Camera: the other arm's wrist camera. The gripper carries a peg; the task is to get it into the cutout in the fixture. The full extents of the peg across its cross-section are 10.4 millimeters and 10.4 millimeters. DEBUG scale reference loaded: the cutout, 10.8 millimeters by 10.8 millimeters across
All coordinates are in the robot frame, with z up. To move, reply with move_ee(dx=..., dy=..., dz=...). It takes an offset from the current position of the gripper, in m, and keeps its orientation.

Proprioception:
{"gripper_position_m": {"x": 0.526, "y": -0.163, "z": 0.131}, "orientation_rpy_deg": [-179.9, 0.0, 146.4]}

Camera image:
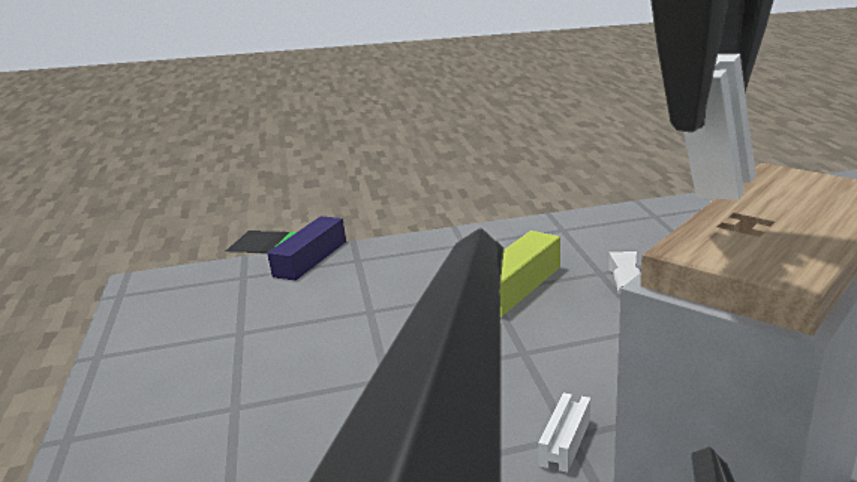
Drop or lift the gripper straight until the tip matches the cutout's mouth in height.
move_ee(dx=0.000, dy=0.000, dz=-0.011)
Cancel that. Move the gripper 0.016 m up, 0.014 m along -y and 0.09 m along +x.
move_ee(dx=0.090, dy=-0.014, dz=0.016)
